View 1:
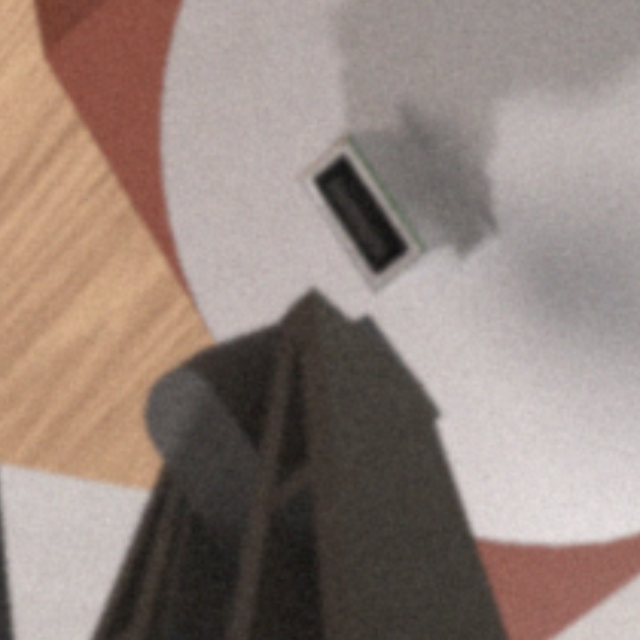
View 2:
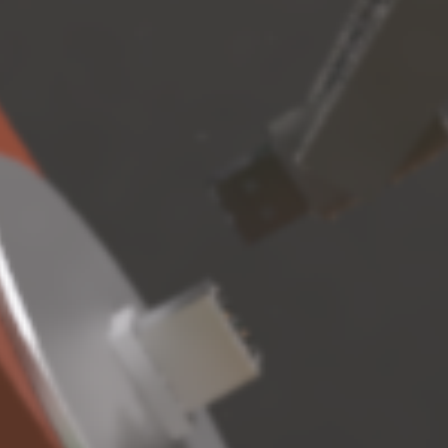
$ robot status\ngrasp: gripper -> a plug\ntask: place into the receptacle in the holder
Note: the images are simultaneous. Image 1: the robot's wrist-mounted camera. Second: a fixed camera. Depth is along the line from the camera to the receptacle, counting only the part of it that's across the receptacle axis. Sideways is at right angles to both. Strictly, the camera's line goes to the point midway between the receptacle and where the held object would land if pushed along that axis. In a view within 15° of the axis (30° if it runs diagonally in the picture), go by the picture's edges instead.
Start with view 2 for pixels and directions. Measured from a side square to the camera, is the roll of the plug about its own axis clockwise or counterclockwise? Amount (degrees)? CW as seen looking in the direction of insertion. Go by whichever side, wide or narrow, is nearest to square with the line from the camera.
Unclear from this view: probably between 7° counterclockwise and 35° counterclockwise. I'd look again from closer, or from another side.
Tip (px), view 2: [227, 212]
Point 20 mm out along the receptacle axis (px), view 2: [345, 263]
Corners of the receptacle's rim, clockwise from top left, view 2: [214, 287], [255, 353], [255, 364], [213, 297]
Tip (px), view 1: [390, 376]

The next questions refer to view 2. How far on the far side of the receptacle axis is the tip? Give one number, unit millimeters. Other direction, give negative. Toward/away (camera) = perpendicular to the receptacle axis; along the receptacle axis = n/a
0
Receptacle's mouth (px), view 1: [359, 213]
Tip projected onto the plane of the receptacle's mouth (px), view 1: [417, 362]
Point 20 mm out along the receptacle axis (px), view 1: [281, 233]
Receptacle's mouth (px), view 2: [234, 326]
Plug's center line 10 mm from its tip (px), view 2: [282, 180]
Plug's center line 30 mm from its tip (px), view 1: [256, 447]
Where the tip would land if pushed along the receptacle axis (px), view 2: [183, 237]

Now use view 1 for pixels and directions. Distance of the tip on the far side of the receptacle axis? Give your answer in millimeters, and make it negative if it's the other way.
-1
